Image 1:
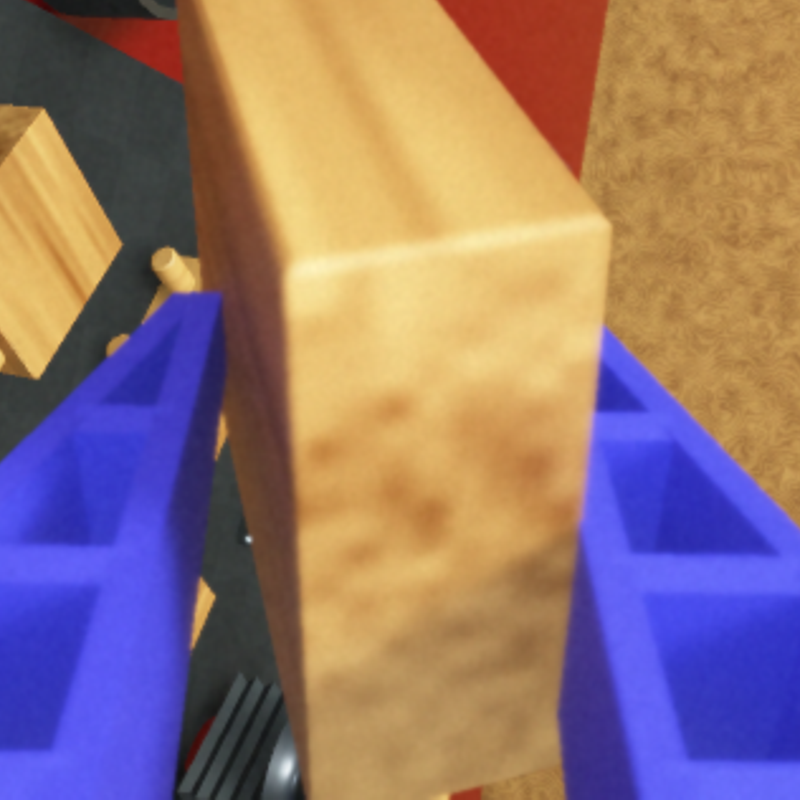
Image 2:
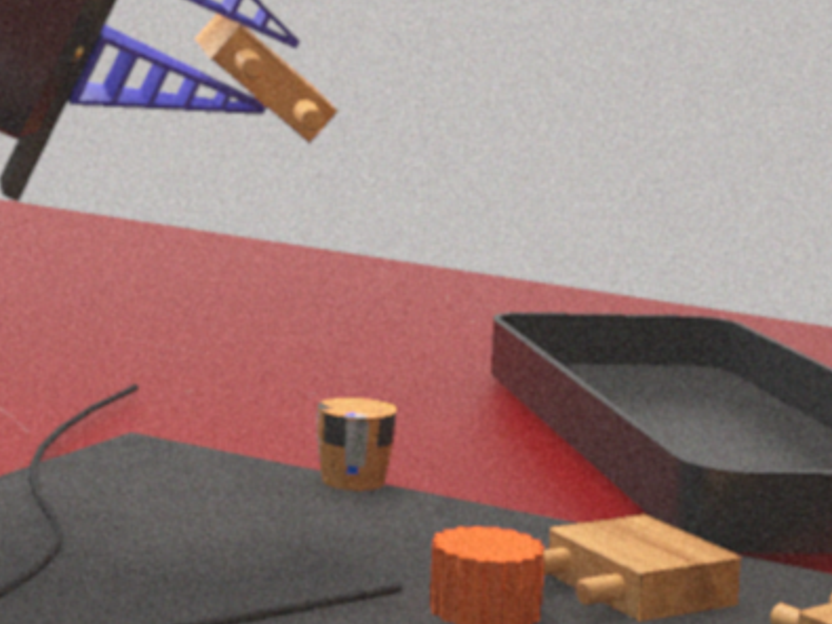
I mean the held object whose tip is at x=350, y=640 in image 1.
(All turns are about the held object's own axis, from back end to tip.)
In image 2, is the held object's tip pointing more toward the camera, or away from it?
toward

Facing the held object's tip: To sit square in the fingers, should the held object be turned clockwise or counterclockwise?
counterclockwise
